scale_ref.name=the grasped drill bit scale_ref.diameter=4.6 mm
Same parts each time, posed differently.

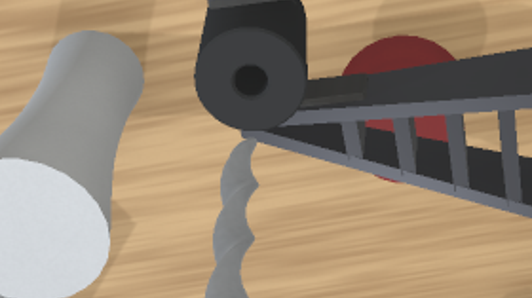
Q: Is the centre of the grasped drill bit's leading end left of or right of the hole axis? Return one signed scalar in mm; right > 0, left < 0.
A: -0.2
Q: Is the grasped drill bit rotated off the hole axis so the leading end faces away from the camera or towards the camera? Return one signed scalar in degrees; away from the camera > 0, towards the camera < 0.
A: -1
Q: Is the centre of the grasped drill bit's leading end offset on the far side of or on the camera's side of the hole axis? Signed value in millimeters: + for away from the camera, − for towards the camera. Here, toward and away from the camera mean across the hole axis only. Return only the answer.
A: -1.5

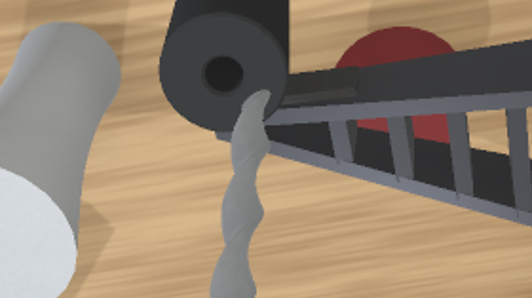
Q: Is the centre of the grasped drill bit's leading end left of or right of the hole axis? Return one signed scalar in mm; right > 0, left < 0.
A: 4.2
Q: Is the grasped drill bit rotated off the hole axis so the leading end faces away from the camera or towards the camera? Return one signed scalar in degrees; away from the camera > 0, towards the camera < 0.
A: -11

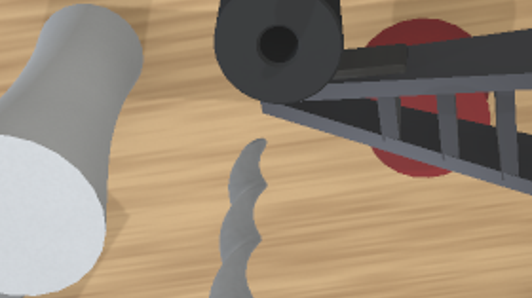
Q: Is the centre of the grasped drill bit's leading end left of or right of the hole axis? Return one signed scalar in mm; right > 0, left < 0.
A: -2.5
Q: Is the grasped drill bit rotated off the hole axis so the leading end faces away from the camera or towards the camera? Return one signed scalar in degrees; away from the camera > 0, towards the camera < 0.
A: -1
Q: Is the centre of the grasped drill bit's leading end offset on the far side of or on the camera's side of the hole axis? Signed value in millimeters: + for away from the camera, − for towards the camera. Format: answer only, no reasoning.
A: 10.7

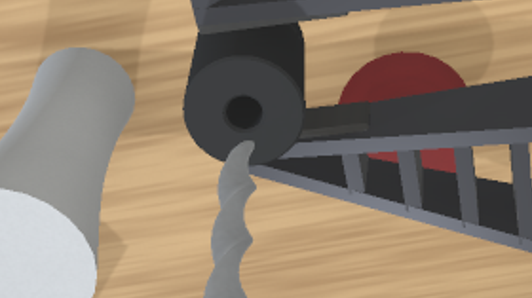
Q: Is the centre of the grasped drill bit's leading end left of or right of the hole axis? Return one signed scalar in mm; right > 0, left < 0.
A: 0.0
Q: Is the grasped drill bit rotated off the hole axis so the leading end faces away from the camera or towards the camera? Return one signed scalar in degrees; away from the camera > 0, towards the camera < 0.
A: 0
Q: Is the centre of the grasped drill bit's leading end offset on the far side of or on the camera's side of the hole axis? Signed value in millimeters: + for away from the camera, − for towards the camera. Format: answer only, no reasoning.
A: 0.0

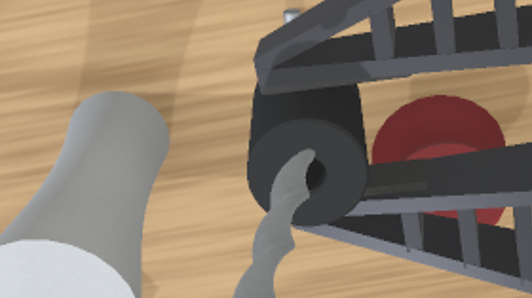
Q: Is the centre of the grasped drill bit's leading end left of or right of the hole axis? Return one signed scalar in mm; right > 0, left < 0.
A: -0.9
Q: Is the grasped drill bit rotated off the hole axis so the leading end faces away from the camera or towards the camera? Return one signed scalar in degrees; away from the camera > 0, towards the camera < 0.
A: 0
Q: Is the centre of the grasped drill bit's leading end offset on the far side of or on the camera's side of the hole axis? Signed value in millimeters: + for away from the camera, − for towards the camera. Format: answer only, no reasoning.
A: -5.3

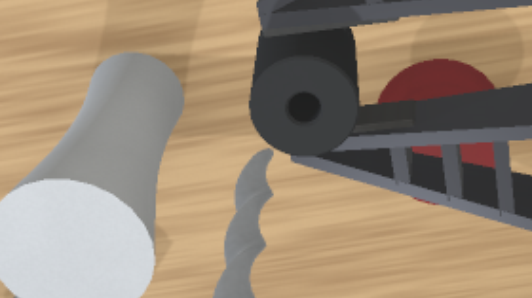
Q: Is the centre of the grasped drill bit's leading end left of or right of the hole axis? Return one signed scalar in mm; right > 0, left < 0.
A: -5.5
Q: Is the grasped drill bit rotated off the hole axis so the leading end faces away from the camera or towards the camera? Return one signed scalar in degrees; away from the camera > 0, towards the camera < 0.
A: 1
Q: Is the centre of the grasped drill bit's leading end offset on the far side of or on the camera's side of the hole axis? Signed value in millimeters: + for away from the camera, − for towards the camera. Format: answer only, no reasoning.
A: -3.7

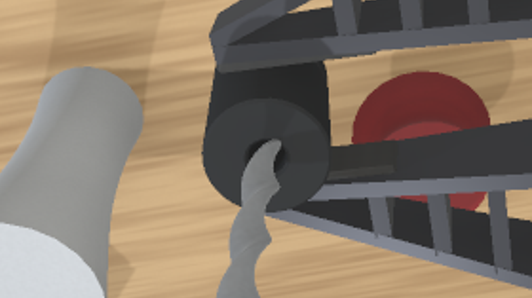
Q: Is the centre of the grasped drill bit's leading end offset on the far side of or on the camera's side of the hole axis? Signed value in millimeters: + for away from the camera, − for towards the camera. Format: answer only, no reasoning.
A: -1.2

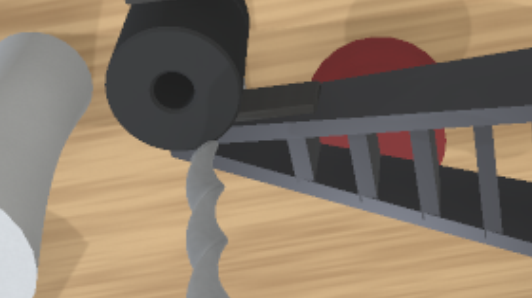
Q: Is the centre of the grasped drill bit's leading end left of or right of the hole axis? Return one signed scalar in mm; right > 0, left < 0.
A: 5.0
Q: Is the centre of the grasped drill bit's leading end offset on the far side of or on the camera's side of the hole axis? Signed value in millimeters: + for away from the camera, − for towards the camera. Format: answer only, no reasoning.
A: 7.1
